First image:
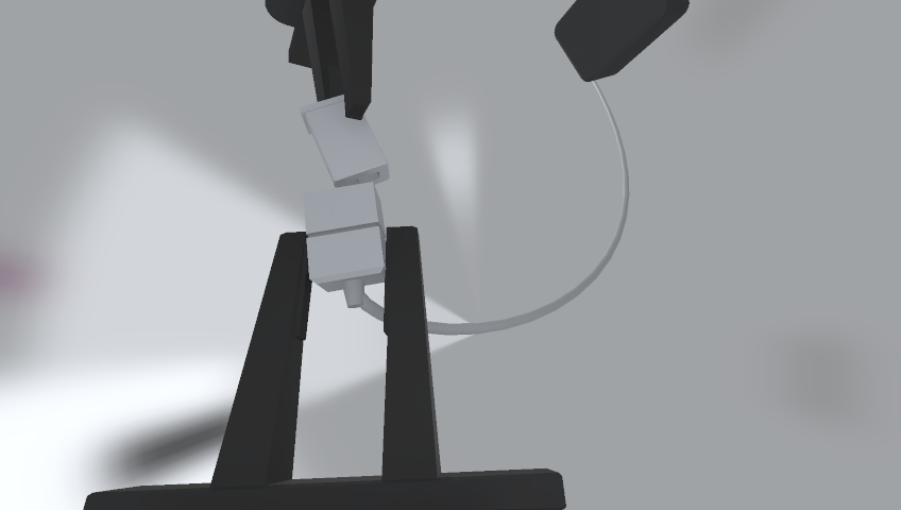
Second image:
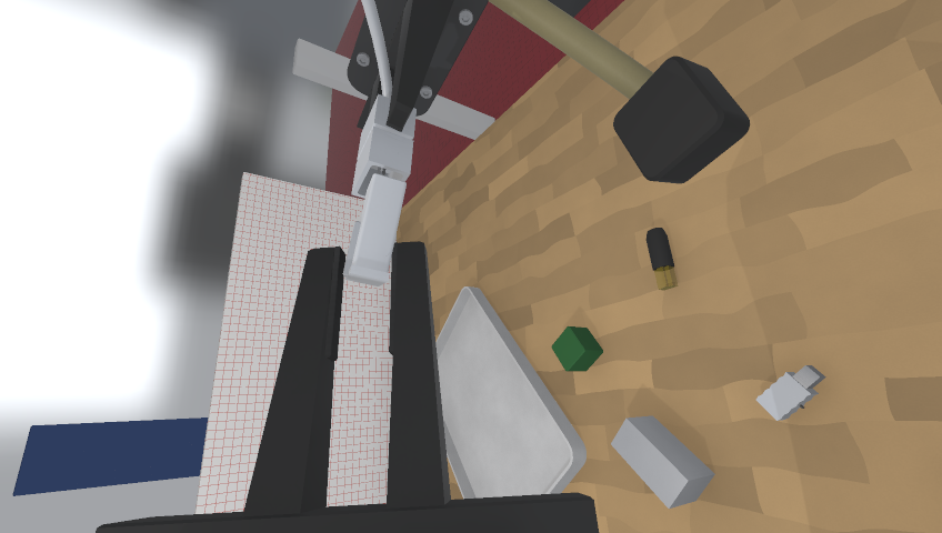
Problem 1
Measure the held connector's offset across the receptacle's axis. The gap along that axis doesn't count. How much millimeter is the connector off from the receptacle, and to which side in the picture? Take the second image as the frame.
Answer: 2 mm to the right
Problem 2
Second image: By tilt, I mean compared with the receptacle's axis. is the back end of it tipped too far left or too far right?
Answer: left
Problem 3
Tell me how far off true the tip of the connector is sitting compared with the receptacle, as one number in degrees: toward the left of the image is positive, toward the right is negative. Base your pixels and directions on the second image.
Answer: -4.8°
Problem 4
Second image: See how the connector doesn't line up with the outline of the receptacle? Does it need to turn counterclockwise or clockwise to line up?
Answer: clockwise
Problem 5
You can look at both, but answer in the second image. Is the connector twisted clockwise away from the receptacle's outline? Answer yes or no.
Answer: No
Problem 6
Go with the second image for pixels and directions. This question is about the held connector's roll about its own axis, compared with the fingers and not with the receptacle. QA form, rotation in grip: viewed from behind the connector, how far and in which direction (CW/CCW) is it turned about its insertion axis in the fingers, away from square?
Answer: 22.3° CW
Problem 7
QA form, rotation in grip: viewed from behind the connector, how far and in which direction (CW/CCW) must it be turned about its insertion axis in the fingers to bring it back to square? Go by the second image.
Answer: 22.3° CCW
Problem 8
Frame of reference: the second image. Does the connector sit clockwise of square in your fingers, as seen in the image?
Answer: Yes
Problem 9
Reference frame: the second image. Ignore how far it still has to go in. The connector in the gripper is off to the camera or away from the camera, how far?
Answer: To the camera, 5 mm.
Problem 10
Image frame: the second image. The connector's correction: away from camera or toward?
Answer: Away from the camera.
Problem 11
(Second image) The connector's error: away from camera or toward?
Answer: Toward the camera.
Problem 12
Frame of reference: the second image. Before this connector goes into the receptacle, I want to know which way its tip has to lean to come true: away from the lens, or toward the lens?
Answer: Away from the lens
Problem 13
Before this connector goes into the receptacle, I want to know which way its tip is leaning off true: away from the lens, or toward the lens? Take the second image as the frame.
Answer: Toward the lens
